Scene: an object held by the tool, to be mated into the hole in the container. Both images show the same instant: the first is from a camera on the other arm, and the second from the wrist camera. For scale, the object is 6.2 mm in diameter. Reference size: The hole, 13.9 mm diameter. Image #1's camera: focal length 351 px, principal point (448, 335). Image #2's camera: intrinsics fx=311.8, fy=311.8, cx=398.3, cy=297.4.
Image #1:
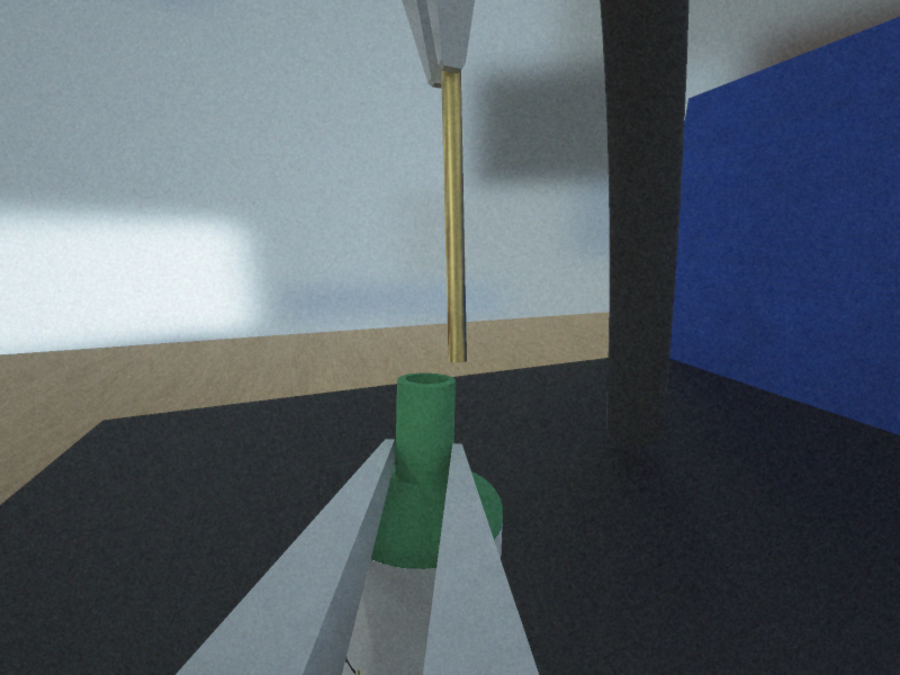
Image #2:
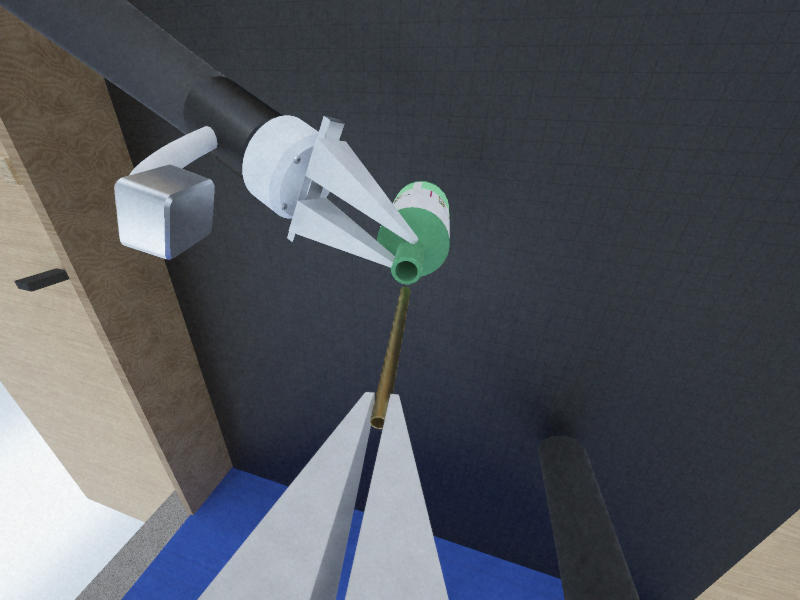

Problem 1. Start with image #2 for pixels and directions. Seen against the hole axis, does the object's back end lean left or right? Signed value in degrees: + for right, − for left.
0.4

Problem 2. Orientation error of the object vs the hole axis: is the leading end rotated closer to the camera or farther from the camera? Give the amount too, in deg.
Farther, 3.3°

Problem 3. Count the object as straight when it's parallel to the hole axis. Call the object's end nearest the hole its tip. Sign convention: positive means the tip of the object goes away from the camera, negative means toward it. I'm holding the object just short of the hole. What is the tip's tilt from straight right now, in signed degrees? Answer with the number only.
3.3

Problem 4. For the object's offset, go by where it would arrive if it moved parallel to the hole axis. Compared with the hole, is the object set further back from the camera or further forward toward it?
Further back
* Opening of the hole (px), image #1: (426, 378)
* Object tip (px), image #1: (457, 361)
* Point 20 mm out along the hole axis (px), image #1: (428, 316)
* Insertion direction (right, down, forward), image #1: [-0.03, 1.00, 0.09]
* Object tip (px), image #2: (405, 290)
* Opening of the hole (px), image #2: (406, 271)
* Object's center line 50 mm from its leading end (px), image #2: (395, 339)
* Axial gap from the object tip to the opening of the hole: 5.3 mm
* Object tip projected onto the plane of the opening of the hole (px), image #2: (406, 286)
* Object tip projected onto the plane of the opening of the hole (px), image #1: (457, 376)

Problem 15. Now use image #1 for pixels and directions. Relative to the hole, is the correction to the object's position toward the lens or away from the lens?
Toward the lens
